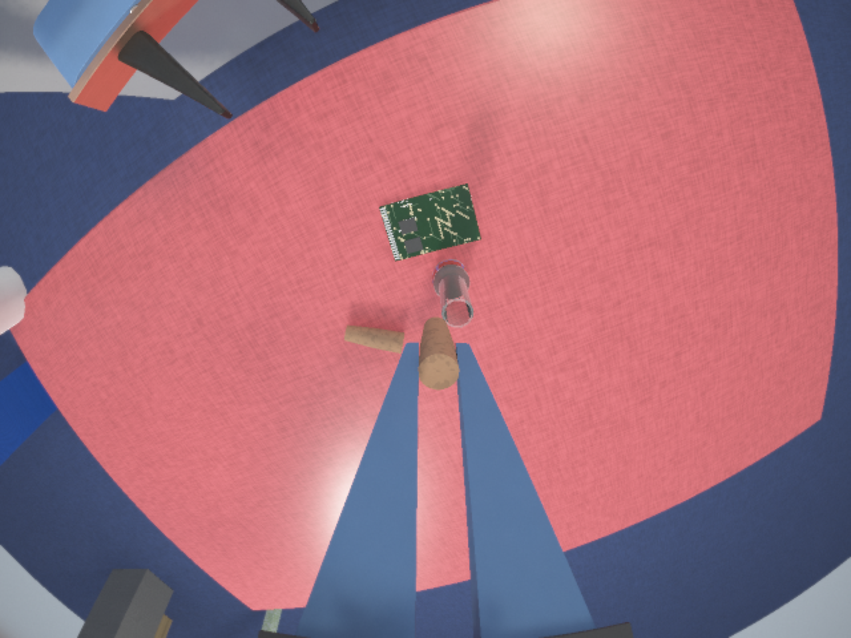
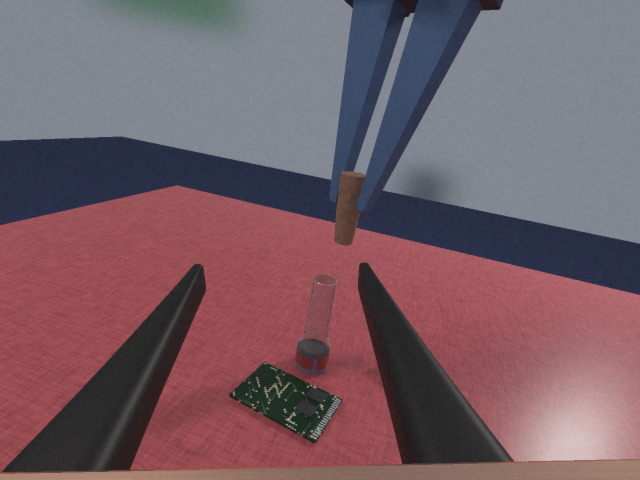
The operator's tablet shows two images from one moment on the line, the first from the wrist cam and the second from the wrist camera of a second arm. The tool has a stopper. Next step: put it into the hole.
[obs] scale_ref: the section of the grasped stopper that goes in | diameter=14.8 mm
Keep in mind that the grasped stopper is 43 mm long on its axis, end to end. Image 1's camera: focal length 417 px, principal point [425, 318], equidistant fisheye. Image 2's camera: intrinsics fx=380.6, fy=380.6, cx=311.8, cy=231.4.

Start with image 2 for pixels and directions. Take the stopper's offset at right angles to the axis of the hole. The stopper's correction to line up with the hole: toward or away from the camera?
Away

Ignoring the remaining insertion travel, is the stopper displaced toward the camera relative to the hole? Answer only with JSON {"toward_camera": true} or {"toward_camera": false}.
{"toward_camera": true}

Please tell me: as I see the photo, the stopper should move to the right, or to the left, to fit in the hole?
To the left

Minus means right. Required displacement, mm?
7.2 mm
